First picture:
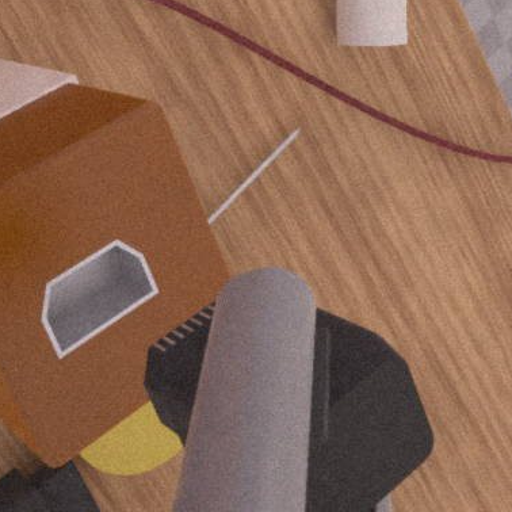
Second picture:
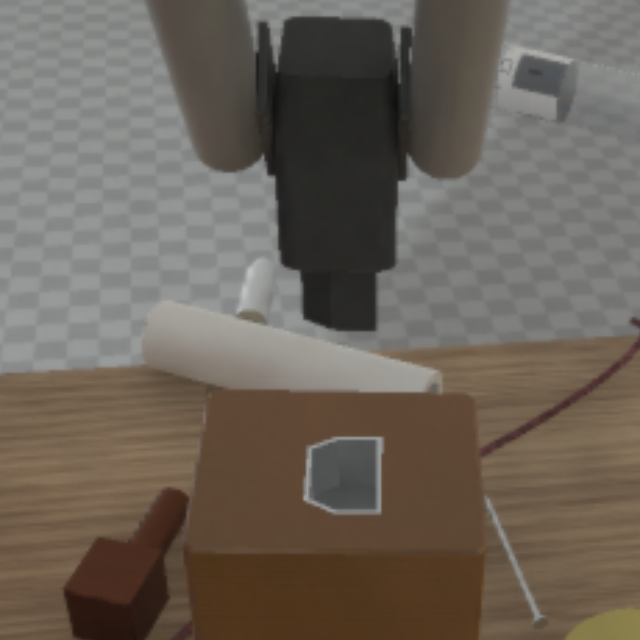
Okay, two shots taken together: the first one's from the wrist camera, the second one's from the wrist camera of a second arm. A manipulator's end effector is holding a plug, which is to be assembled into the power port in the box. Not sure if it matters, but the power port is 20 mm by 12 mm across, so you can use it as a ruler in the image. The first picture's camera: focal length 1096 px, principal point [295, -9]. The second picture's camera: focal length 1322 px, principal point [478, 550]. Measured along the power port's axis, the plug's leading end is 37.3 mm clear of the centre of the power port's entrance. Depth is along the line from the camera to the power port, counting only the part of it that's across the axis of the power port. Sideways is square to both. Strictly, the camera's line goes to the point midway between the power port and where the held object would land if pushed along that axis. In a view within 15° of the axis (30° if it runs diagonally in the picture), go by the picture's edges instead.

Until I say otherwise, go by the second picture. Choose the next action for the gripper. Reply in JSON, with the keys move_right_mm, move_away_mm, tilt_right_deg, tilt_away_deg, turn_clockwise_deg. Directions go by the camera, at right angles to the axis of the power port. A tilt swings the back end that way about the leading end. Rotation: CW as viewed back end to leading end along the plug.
{"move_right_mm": 0.0, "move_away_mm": -0.2, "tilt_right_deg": 0, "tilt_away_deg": 0, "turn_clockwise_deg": 0}
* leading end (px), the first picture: [197, 352]
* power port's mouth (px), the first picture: [96, 293]
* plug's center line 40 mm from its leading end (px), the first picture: [356, 445]
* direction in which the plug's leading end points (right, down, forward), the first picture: [-0.57, -0.02, 0.82]
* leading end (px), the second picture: [341, 297]
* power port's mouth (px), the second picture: [343, 474]
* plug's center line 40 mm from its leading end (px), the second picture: [336, 55]
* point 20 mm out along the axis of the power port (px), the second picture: [342, 384]
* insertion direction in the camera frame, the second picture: [-0.06, 0.73, 0.68]
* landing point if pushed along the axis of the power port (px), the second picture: [343, 473]
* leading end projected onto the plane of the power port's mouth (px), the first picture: [97, 292]
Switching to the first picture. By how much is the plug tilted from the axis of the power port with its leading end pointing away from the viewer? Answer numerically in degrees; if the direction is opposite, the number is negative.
0
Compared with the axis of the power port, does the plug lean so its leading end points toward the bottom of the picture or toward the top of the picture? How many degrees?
0°
